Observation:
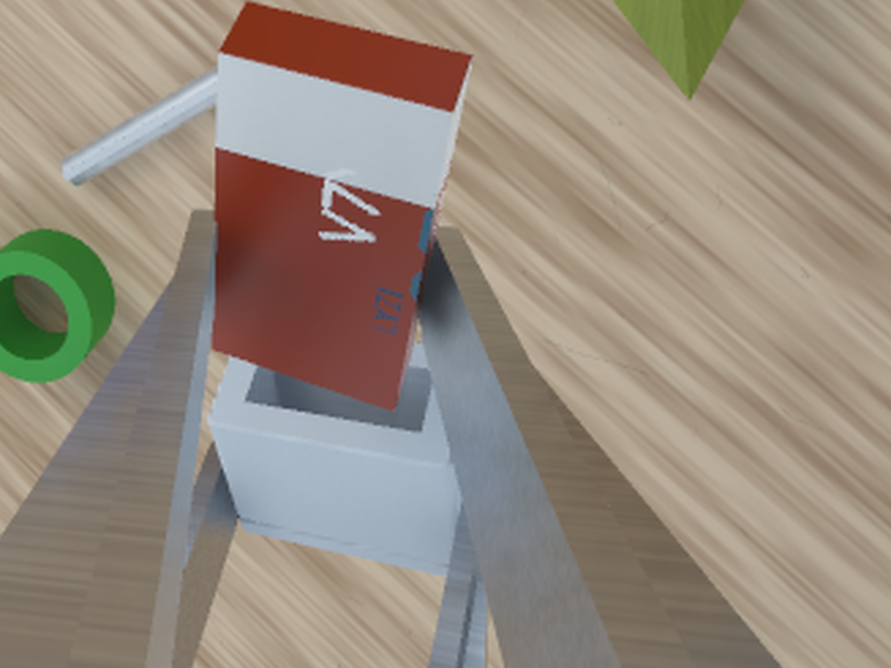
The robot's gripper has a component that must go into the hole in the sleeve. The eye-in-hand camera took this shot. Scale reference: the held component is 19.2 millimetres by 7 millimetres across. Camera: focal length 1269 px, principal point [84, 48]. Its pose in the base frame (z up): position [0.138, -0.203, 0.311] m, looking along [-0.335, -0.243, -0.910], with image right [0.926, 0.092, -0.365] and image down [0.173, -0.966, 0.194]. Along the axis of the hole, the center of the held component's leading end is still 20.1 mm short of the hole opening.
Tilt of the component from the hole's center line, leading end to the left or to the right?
Left
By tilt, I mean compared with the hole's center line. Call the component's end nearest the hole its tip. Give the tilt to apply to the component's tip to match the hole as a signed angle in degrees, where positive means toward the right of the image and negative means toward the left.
+11°
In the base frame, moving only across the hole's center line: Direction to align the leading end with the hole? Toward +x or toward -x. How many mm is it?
2.3 mm -x
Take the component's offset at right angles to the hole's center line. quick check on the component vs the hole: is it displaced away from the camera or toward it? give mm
toward the camera, 10.9 mm
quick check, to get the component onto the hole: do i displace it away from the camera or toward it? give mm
away from the camera, 10.9 mm
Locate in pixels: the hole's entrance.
[338, 385]
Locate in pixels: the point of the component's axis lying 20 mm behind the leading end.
[324, 229]
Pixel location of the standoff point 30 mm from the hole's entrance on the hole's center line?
[300, 209]
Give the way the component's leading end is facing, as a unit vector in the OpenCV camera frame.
[0.05, 0.74, 0.67]
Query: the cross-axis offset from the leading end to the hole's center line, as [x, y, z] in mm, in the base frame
[-2.3, 4.8, -9.8]
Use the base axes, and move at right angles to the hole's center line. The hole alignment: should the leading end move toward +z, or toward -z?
-z
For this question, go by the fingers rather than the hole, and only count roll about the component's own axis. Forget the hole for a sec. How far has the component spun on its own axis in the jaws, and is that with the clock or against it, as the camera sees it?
16 degrees with the clock
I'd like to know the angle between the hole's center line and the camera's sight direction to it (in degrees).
38
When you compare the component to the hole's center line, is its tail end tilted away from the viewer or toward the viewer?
Toward
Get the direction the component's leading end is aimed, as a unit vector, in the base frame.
[-0.05, -0.87, -0.49]
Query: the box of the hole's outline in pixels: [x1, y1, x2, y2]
[244, 343, 435, 433]
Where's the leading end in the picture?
[310, 353]
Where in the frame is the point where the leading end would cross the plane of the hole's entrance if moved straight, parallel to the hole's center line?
[337, 467]
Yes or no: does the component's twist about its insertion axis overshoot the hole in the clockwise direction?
Yes
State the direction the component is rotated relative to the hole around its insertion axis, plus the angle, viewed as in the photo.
clockwise, 3°
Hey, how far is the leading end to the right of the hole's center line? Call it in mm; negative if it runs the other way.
-2.3
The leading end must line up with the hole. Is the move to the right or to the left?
Right
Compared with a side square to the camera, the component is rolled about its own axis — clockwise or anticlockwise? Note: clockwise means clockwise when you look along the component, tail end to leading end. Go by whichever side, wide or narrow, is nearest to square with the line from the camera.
Clockwise
